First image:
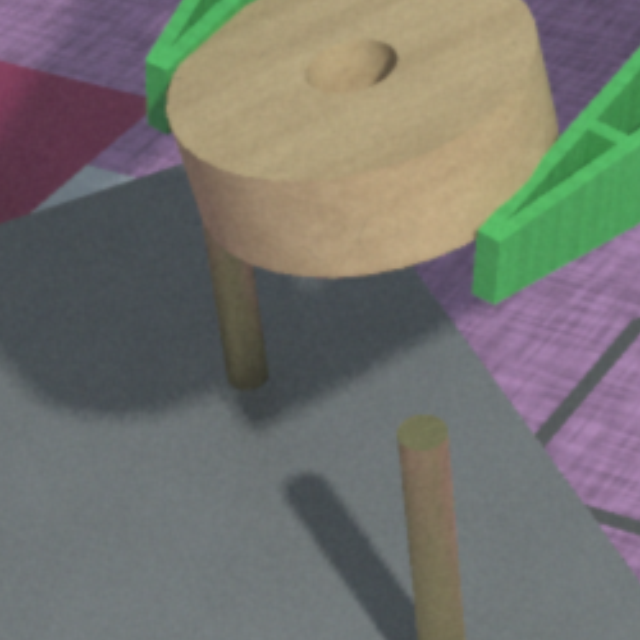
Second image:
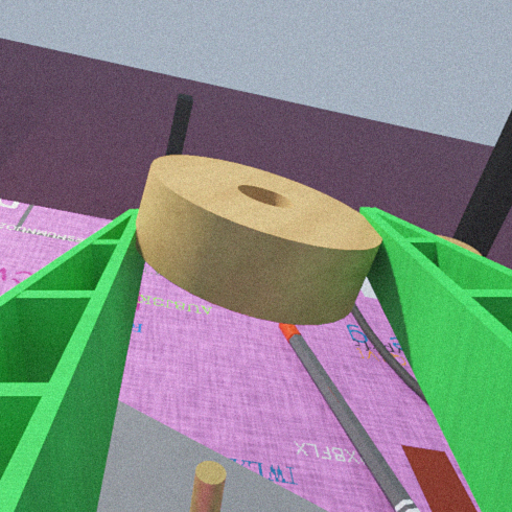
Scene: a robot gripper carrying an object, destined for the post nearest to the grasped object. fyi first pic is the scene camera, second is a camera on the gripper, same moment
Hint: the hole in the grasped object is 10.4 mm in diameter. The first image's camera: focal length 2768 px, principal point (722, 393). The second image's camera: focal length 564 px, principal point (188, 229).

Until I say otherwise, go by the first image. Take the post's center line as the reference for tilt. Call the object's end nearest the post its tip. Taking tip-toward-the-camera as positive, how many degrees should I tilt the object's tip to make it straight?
-5 degrees

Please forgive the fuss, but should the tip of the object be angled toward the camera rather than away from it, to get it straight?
No

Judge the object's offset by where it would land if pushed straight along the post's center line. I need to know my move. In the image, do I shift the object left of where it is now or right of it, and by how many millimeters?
Right of it, 2.1 mm

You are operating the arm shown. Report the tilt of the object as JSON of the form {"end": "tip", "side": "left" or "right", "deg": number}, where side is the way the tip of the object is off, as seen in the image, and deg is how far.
{"end": "tip", "side": "right", "deg": 8}

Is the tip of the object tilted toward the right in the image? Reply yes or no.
yes

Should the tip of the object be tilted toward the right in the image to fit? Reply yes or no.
no

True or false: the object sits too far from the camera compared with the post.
False
